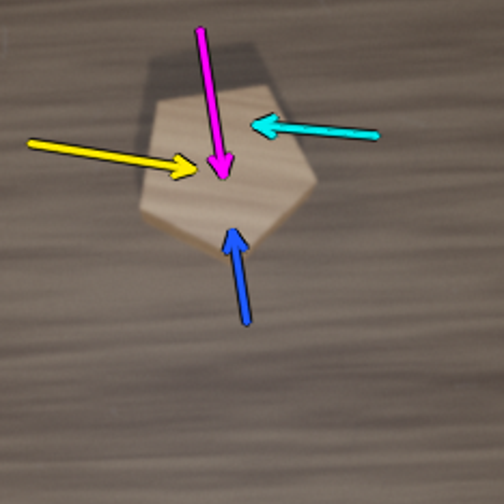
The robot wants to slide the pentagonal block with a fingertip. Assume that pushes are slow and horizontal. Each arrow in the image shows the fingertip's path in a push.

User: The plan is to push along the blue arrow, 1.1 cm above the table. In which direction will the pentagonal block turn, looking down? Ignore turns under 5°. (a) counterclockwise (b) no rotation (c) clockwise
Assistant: b

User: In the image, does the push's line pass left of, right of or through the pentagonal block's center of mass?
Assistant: Through it

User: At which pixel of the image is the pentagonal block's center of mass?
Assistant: (223, 174)

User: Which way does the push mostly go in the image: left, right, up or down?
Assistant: up

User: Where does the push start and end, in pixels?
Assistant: From (246, 322) to (232, 232)
